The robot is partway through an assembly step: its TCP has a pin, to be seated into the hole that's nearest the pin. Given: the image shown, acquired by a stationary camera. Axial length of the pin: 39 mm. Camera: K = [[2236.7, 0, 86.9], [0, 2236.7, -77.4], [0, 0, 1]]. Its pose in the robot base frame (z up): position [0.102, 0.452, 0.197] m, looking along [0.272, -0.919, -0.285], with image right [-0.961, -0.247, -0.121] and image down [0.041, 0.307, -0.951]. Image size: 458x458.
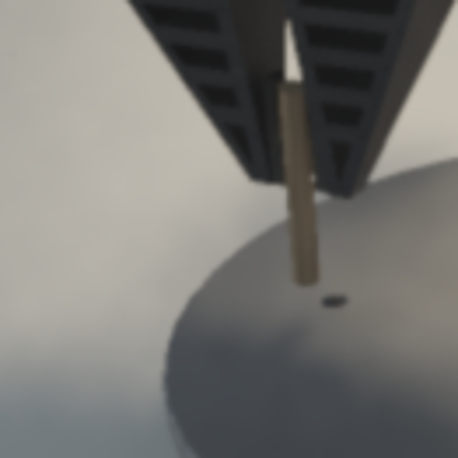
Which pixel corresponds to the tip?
(306, 278)
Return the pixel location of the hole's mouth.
(334, 301)
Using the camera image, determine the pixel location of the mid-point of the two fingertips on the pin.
(306, 185)
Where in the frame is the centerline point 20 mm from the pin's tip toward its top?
(299, 181)
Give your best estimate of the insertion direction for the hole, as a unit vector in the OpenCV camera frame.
[0.12, 0.95, 0.29]
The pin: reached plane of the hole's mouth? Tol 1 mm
no
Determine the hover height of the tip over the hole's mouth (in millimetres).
8.4
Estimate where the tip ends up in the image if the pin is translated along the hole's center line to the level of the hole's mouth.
(310, 322)
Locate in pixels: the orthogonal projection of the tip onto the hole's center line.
(330, 258)
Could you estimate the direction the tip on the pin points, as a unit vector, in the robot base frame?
[0.06, -0.14, -0.99]
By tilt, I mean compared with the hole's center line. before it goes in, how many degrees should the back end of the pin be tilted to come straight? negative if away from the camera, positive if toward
-8.7°
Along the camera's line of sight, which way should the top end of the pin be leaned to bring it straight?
Away from the camera
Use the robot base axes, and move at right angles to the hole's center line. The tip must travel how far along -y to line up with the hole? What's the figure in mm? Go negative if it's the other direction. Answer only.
8.0
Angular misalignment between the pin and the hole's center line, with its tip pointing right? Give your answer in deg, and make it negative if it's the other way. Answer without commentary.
-1.6
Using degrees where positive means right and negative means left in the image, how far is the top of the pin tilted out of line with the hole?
1.6°
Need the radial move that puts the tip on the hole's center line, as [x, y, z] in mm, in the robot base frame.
[-3.0, -8.0, 0.0]
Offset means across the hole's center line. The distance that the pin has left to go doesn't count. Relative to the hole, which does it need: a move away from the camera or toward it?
away
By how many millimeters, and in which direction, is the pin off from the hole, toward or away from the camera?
7.2 mm toward the camera
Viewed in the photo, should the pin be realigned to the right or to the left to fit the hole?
Right
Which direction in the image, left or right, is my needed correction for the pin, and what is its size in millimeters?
Right, 4.6 mm
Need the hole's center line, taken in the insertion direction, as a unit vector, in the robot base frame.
[0.00, 0.00, -1.00]
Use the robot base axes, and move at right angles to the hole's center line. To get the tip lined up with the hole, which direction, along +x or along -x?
-x
